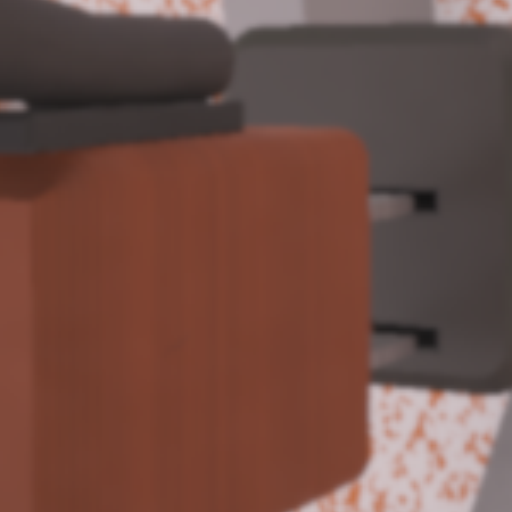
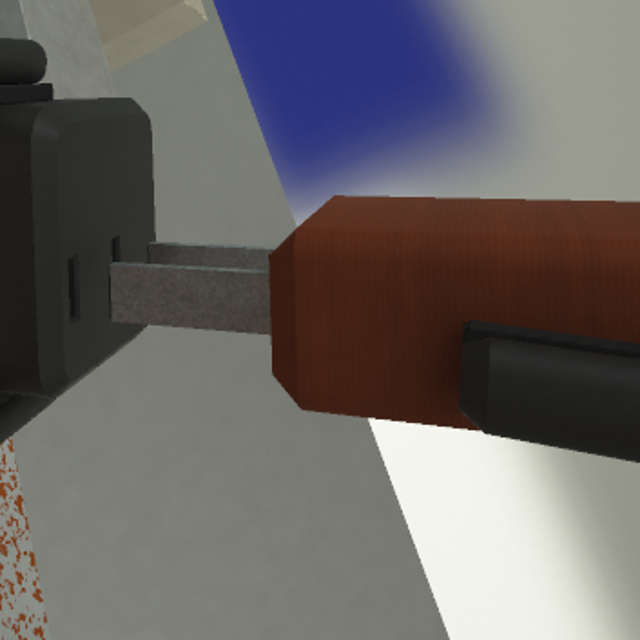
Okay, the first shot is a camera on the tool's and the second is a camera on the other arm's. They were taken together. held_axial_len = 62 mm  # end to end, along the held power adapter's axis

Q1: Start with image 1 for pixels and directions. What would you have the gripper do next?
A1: It's lined up and straight, so guide it straight in.
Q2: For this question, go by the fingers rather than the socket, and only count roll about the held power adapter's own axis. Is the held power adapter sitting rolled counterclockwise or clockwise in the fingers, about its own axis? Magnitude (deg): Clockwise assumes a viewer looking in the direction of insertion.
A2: 0.0 deg
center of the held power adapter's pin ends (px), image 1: (383, 272)
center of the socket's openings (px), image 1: (402, 268)
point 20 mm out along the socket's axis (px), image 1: (305, 295)
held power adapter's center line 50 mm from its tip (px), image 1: (66, 354)
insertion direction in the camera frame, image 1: [0.48, 0.01, 0.88]
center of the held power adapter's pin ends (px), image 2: (130, 279)
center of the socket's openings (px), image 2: (96, 277)
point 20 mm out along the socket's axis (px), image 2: (264, 287)
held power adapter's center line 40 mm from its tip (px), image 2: (511, 303)
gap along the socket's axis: 4.3 mm
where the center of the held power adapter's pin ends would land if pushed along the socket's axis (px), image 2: (97, 276)
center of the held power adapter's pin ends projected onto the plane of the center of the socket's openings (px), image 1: (402, 267)
